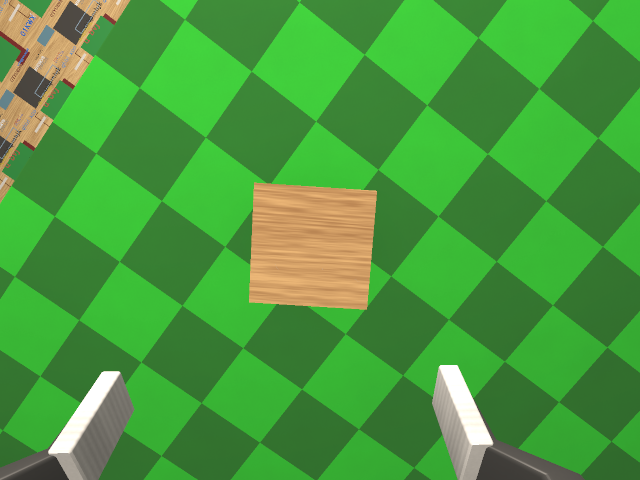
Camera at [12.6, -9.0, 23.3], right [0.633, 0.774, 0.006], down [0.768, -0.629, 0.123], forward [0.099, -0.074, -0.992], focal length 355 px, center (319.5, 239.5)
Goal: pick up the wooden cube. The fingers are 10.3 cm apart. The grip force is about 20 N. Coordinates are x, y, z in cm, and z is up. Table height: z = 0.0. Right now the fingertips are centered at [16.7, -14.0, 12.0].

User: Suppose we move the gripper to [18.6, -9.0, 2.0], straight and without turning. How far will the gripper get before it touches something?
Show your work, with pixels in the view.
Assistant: Path of the gripper's tip: [281, 387] to [380, 273]
Height above the table: 12.0 cm to 2.0 cm
After 7.0 cm, a finger hits the wooden cube at [252, 302].
Answer: About 7.0 cm
